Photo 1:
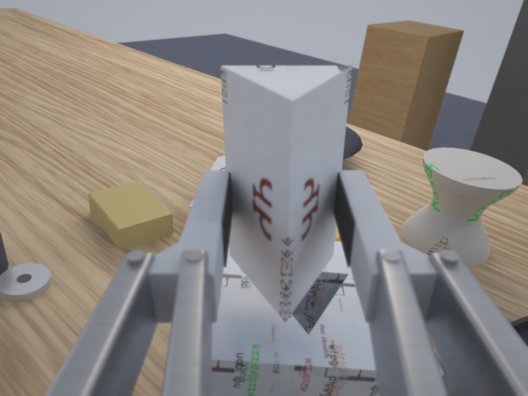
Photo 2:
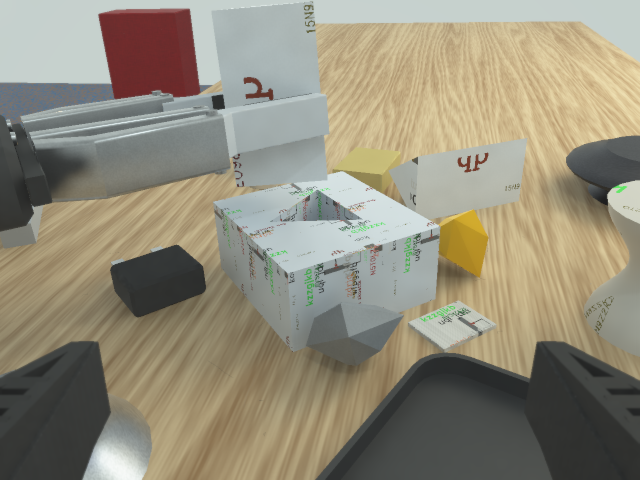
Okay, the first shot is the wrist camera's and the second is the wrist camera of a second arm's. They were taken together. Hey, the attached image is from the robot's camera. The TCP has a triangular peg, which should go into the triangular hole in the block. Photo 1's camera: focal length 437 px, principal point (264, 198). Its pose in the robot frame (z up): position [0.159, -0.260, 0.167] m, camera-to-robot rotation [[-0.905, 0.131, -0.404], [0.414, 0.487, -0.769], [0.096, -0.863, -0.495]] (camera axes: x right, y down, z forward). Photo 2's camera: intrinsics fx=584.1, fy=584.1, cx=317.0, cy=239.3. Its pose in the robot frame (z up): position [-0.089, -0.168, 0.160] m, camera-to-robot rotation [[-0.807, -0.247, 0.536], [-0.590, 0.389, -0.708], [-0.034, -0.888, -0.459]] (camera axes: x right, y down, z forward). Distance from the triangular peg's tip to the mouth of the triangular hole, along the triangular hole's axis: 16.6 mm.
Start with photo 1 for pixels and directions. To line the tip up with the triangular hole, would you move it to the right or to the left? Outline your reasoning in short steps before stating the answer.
Tip at (282, 275), triangular hole at (303, 289)
Gap along the axis ≈ 16.6 mm
Pushed straight in, it lands at (277, 306)
Its miss has a component of 22.1 px to the left
Scale that way ≈ 2.36 px/mm
Offset = 22.1 / 2.36 = 9.4 mm
=> Right
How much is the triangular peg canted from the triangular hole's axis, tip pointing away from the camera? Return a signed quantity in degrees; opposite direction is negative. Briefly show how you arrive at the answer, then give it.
Tip at (282, 275)
50 mm back along its center line: (285, 159)
If it were straight, that would be at (300, 160)
The difference has a component of 1.3 px nearer to the camera
At about 1.23 px/mm, that's 1.3 / 1.23 = 1.1 mm
Its top leans asin(1.1 / 50) = 1° that way, so its tip points further from the camera
=> 1
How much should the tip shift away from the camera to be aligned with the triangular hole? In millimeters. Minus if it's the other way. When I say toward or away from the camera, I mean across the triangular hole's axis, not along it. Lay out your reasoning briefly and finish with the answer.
Photo 1: tip at (282, 275), triangular hole at (303, 289)
Photo 2: tip at (283, 176), triangular hole at (316, 209)
Let g be the gap along the axis, d the offset away from photo 1's camera, and s the offset to the right in photo 1
s ≈ -9.4 mm
In photo 1 it looks 3.7 mm out along the axis: 0.76 g + 0.65 d + 0.02 s = 3.7
In photo 2 it looks -15.6 mm across the axis (right is positive): 0.95 d + 0.32 s = -15.6
Solving: g = 16.5 mm, d = -13.3 mm
=> 13.3
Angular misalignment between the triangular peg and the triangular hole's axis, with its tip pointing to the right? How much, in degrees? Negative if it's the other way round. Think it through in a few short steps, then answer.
Tip at (282, 275)
50 mm back along its center line: (285, 159)
If it were straight, that would be at (300, 160)
The difference has a component of 14.0 px to the left
At about 2.97 px/mm, that's 14.0 / 2.97 = 4.7 mm
Its top leans asin(4.7 / 50) = 5° that way, so its tip points to the right
=> 5
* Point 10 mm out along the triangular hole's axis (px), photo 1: (306, 271)
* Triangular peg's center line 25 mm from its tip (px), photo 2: (278, 125)
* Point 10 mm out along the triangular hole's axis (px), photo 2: (316, 190)
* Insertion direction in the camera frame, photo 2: [0.03, 0.89, 0.46]
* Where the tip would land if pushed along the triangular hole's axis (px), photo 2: (285, 206)
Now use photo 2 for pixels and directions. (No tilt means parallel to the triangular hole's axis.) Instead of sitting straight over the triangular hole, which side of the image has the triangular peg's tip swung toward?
Right
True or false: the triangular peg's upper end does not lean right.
true
